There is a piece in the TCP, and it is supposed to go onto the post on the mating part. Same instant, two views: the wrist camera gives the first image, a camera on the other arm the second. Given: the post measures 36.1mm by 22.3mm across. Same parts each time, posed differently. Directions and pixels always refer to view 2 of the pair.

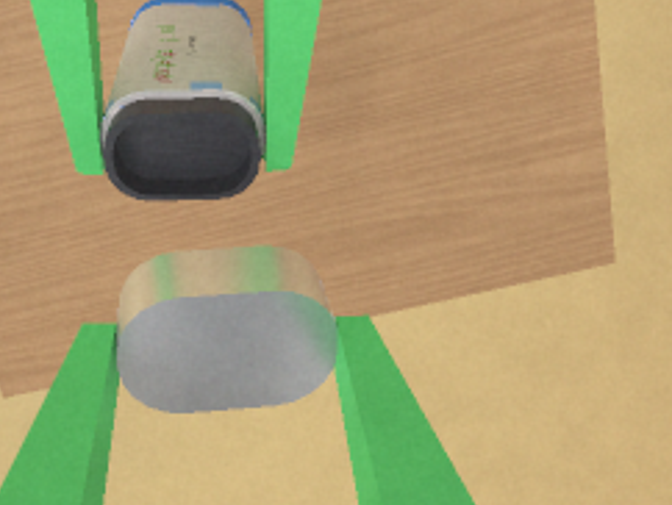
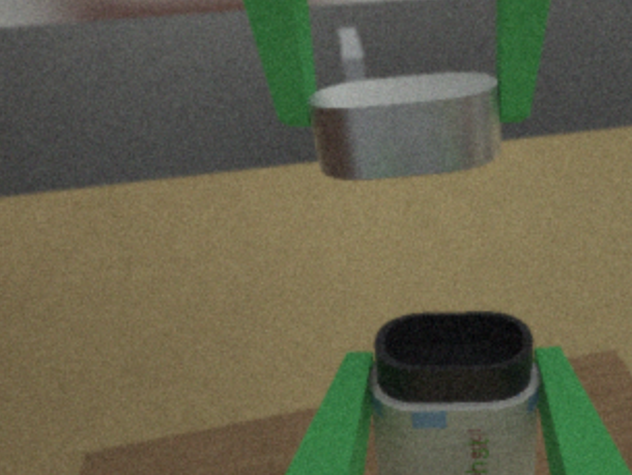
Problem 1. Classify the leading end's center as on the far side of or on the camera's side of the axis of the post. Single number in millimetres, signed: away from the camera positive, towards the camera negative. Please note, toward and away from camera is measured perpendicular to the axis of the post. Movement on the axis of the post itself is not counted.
13
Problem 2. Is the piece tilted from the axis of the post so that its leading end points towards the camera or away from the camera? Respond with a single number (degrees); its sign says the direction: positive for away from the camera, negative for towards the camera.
0
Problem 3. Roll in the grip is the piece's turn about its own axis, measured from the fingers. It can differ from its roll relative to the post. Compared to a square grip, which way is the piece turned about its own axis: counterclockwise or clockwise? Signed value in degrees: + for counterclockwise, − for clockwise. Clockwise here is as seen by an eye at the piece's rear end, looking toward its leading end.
0
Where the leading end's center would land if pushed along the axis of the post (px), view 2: [418, 309]
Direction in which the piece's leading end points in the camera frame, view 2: [0.08, 0.90, 0.42]

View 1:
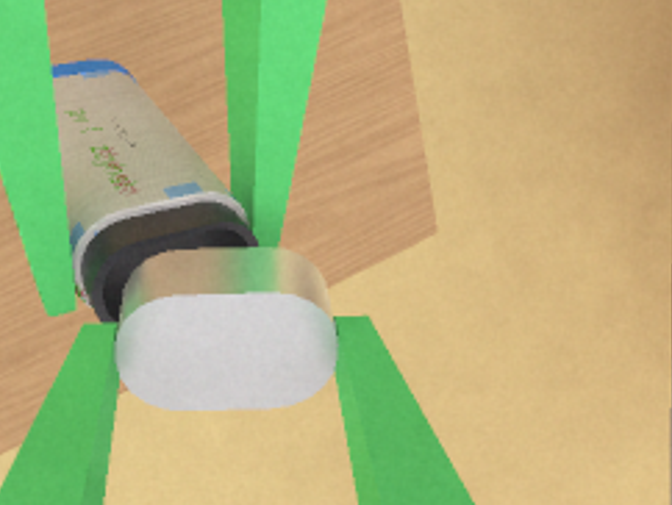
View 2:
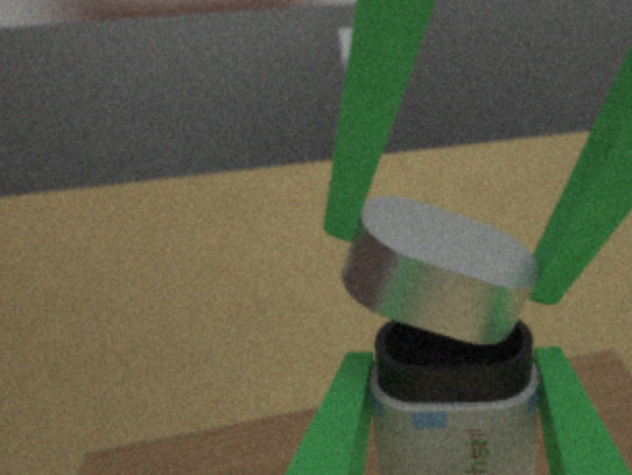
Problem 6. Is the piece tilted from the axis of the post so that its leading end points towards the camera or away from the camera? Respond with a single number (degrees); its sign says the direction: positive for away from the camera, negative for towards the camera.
3
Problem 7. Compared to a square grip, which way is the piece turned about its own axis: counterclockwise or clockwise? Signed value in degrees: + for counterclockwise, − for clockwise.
0
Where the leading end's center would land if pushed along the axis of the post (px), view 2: [430, 338]
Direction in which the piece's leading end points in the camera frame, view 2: [-0.36, 0.83, 0.42]

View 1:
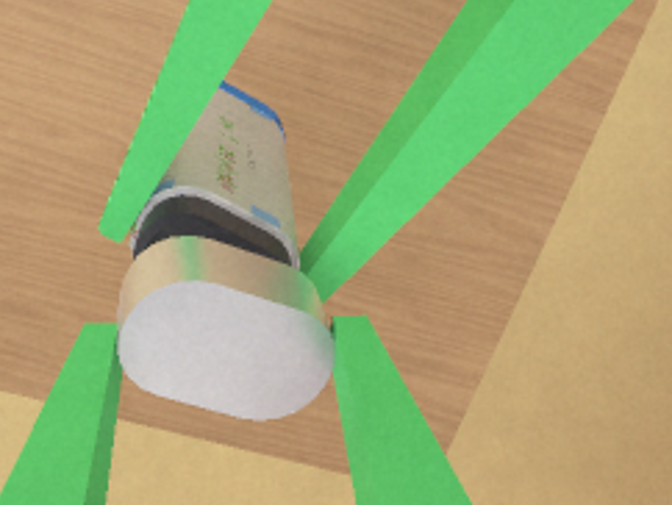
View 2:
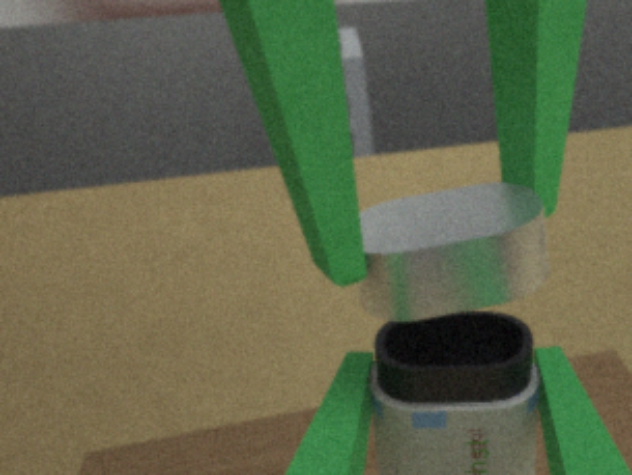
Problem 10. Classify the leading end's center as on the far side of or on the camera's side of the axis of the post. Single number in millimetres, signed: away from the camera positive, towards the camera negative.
-5
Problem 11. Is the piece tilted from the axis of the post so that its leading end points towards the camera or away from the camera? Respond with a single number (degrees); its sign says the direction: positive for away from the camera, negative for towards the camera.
0
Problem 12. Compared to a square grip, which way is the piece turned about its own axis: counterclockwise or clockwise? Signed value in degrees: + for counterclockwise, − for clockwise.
-25
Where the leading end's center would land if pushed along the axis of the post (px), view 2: [455, 351]
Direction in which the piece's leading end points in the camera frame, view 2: [0.14, 0.89, 0.43]

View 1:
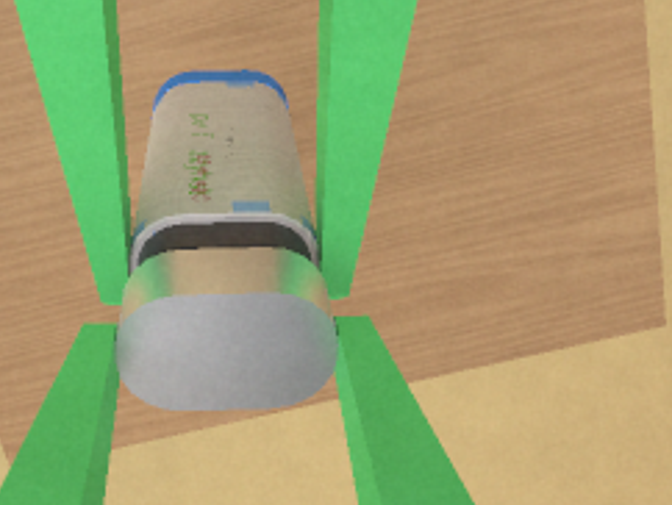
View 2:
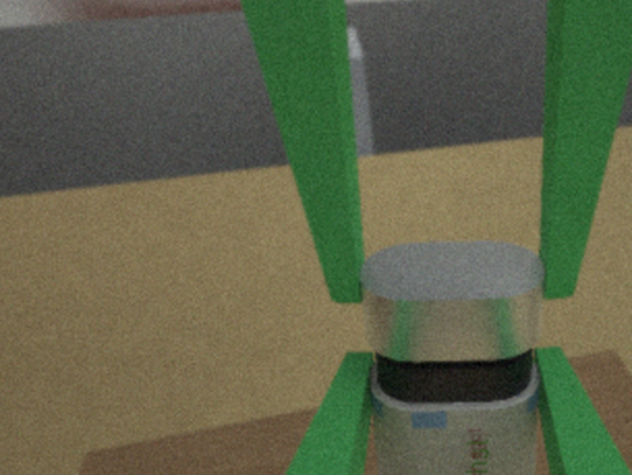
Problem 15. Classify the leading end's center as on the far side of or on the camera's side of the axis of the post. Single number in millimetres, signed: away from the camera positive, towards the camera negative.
0
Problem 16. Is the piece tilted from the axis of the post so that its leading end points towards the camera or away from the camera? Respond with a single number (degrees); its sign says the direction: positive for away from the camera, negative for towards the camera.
0
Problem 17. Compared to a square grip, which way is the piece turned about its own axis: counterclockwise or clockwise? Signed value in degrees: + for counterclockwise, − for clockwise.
0
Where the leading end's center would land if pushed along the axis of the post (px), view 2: [453, 338]
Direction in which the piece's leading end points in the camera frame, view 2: [0.01, 0.90, 0.43]

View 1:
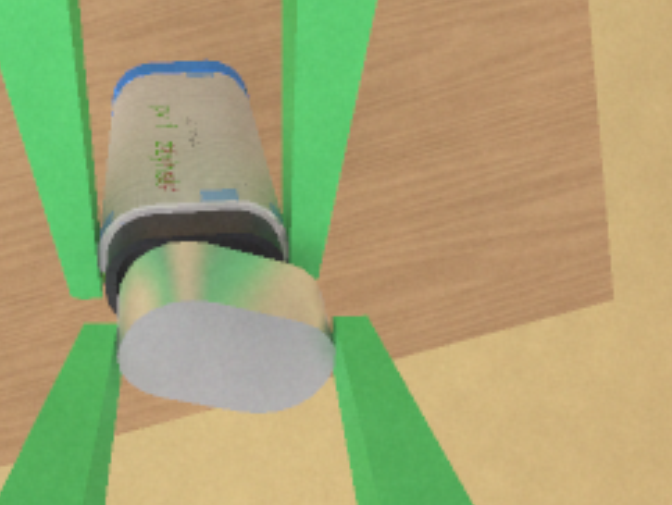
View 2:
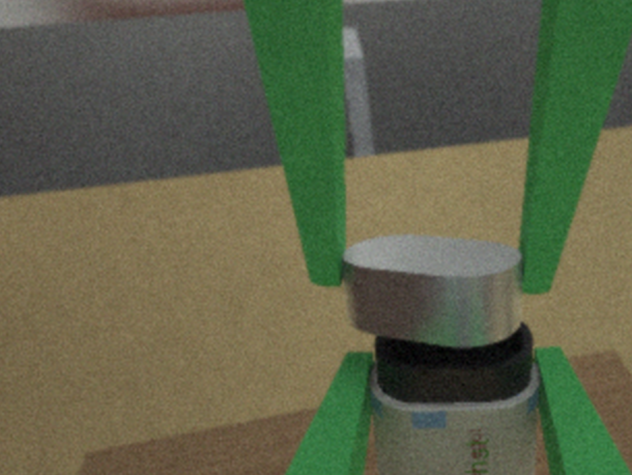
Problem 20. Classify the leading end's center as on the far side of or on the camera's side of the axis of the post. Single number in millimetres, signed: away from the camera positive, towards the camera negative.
0
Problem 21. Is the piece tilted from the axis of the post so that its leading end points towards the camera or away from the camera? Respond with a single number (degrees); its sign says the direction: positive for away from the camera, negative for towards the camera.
-10
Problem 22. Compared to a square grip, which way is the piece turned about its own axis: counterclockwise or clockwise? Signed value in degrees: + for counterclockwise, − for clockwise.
-24
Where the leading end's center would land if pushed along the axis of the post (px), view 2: [433, 338]
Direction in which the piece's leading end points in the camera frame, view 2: [0.02, 0.97, 0.26]

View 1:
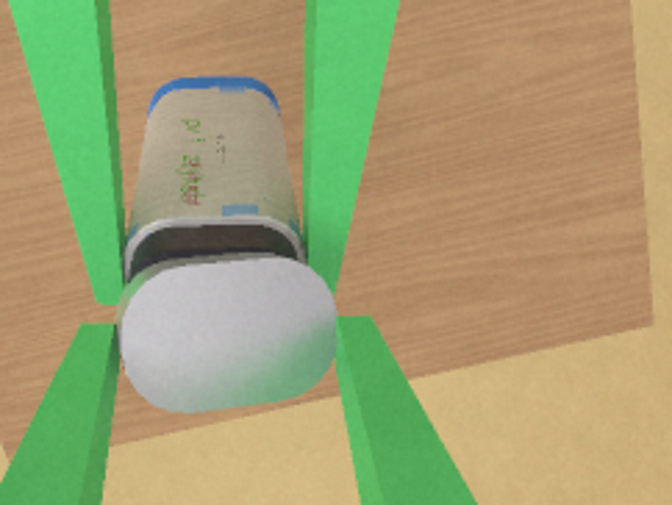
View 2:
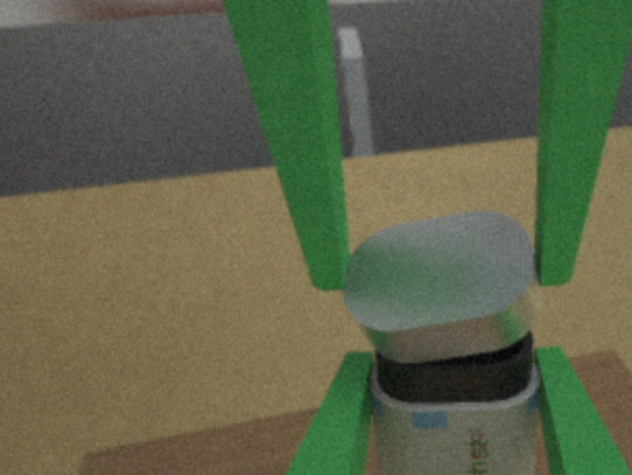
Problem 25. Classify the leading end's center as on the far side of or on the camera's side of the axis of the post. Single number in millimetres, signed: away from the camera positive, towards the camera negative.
0
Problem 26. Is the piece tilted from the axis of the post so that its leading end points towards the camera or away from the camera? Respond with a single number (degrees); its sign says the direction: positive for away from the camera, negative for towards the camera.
28
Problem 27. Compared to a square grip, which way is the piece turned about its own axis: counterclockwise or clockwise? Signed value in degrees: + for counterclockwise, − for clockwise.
3
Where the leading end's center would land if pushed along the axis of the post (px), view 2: [452, 338]
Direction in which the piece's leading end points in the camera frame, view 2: [0.19, 0.59, 0.79]
